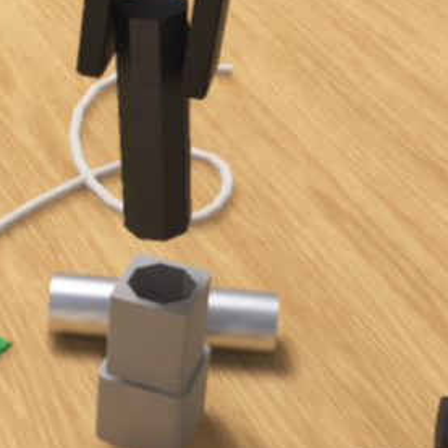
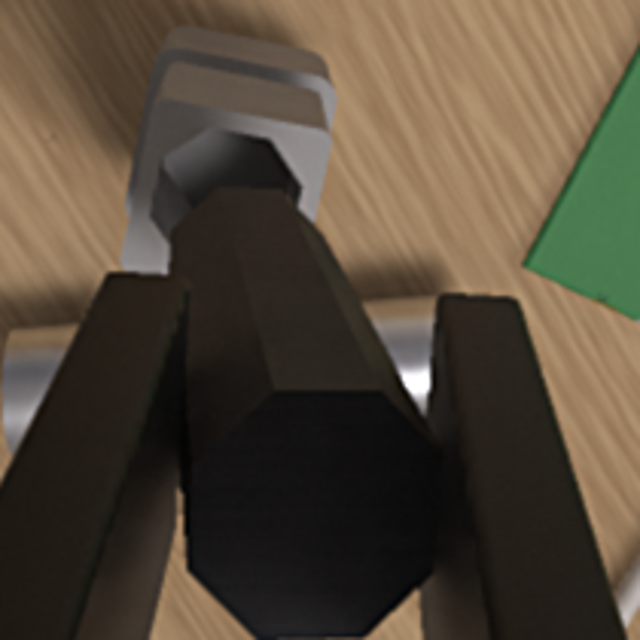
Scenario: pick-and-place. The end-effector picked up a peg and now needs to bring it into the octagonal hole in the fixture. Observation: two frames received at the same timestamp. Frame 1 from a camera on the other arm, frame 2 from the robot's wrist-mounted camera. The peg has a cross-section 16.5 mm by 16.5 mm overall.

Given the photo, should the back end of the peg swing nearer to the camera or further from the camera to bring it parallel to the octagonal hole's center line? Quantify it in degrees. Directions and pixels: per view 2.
Further, 3°

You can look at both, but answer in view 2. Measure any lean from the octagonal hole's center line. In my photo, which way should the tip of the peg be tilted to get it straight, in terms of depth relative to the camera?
Toward the camera

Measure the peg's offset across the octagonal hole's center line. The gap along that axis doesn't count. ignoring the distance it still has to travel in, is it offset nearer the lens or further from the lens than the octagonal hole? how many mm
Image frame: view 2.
further from the lens, 2 mm

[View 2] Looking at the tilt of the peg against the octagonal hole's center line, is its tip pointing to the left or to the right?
Left

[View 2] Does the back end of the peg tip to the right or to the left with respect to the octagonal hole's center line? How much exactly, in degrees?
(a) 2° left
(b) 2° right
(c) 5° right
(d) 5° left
c
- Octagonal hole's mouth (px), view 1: (161, 283)
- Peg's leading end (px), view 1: (157, 222)
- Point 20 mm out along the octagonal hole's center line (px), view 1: (167, 220)
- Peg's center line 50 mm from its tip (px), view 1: (152, 50)
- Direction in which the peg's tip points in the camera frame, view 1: [0.03, 0.82, 0.57]
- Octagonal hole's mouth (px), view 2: (226, 201)
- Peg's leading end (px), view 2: (245, 263)
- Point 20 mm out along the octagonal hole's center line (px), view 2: (221, 251)
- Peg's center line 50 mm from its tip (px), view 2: (298, 442)
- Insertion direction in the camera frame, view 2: [-0.10, -0.14, 0.99]
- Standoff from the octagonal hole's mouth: 18 mm
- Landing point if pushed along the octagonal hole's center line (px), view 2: (247, 218)
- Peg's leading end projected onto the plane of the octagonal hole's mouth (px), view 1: (153, 277)
